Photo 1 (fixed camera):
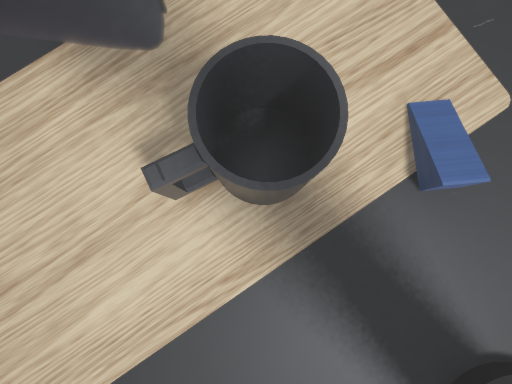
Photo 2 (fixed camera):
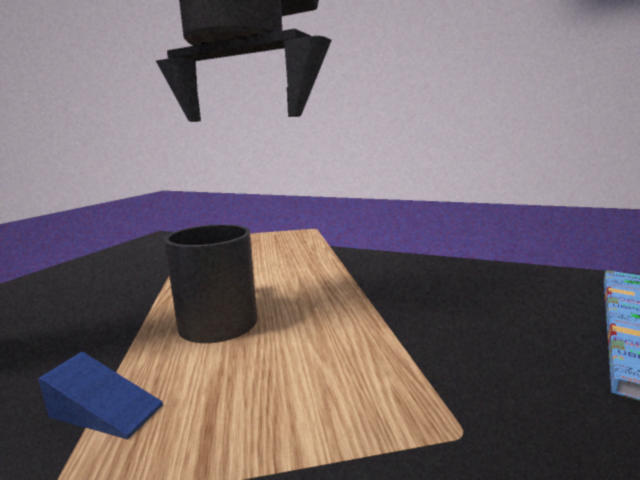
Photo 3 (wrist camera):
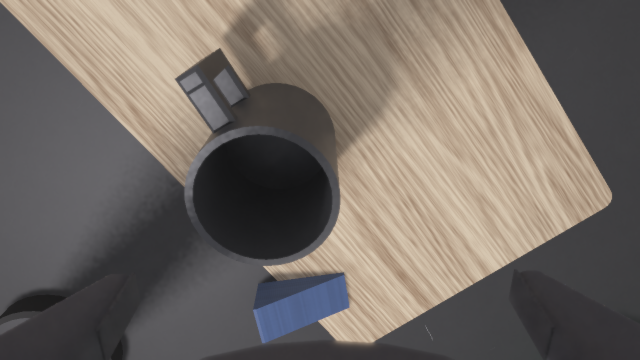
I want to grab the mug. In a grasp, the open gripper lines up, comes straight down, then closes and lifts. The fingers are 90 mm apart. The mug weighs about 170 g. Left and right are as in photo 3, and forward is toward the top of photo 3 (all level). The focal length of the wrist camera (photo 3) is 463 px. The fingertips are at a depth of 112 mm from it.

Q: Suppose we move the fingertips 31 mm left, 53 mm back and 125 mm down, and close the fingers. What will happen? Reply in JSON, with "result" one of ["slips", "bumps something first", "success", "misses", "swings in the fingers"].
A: {"result": "slips"}
